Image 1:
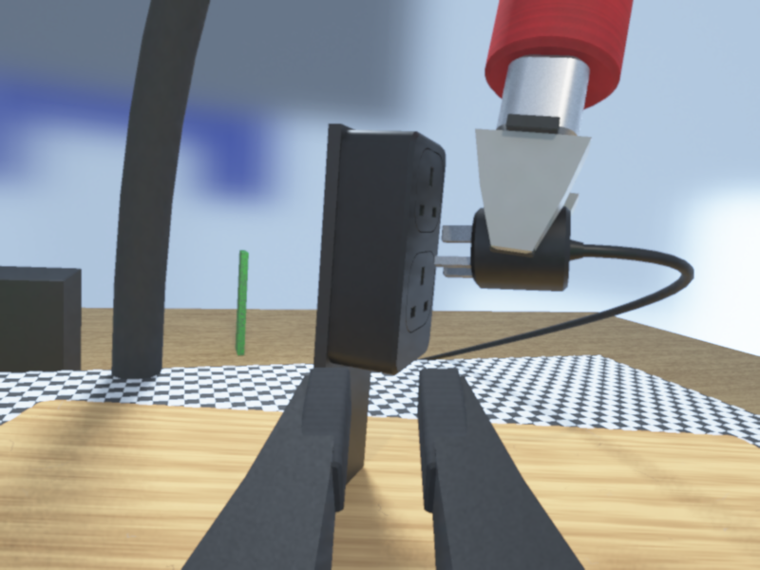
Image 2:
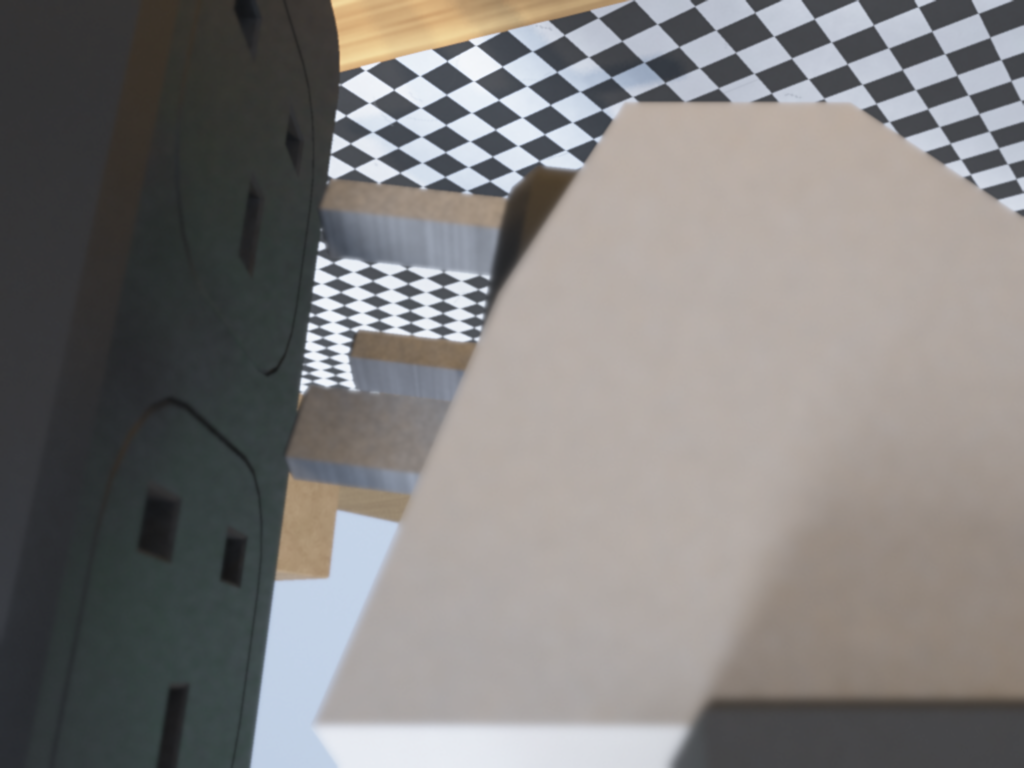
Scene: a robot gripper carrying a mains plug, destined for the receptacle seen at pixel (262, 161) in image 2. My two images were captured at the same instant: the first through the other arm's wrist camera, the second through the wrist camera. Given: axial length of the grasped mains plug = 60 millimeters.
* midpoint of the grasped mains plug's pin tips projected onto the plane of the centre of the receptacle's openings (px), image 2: (232, 362)
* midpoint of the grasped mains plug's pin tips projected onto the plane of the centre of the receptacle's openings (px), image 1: (424, 246)
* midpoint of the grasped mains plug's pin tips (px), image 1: (441, 248)
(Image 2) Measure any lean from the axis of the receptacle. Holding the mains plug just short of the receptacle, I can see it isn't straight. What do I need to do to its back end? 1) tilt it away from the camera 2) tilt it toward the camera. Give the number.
1
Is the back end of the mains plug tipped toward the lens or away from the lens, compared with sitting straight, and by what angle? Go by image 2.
Toward the lens, 4°
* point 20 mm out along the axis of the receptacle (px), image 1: (460, 295)
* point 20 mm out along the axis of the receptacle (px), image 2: (452, 173)
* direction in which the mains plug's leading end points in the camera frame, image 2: [-0.99, -0.12, 0.05]
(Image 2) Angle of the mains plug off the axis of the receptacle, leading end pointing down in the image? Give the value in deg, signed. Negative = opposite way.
-3
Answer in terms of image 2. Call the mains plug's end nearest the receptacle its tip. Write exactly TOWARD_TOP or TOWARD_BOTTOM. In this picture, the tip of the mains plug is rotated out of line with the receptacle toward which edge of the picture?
TOWARD_TOP
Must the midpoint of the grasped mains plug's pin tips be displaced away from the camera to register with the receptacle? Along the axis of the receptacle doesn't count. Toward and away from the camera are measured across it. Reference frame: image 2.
yes
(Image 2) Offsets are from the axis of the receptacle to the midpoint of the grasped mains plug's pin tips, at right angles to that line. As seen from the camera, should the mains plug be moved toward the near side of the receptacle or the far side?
far
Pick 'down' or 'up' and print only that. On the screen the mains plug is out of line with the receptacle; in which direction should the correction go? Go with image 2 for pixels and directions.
up
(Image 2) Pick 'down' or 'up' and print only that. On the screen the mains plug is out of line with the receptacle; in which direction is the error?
down
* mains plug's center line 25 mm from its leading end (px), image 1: (492, 249)
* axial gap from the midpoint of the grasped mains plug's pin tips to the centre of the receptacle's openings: 0.84 cm
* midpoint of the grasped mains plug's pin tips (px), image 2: (317, 367)
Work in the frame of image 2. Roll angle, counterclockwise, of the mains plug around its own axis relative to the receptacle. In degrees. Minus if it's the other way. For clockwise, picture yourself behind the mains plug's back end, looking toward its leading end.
-18
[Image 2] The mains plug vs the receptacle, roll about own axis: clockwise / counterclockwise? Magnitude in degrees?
18° clockwise
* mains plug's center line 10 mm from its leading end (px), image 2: (417, 379)
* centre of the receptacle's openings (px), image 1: (421, 290)
